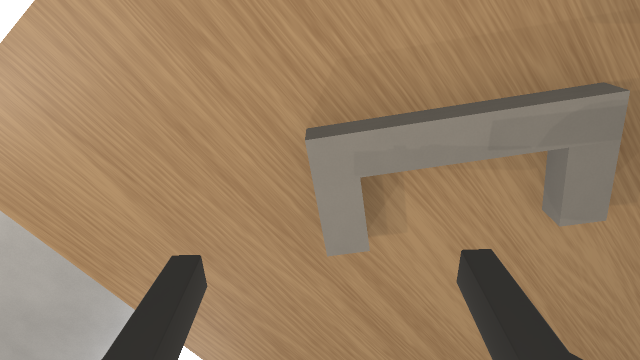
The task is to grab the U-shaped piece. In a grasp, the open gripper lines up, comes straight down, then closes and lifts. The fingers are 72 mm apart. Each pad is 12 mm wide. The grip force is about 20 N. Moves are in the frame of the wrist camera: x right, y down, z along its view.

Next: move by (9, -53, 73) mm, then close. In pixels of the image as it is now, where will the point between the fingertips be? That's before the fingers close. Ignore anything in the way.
(345, 121)

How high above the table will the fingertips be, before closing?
9 mm

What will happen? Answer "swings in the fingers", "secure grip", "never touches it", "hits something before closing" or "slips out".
hits something before closing

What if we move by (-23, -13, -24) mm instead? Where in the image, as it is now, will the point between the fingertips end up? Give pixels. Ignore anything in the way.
(231, 234)

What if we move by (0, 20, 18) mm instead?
(329, 316)

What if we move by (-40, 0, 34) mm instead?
(221, 247)

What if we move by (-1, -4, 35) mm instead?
(325, 238)
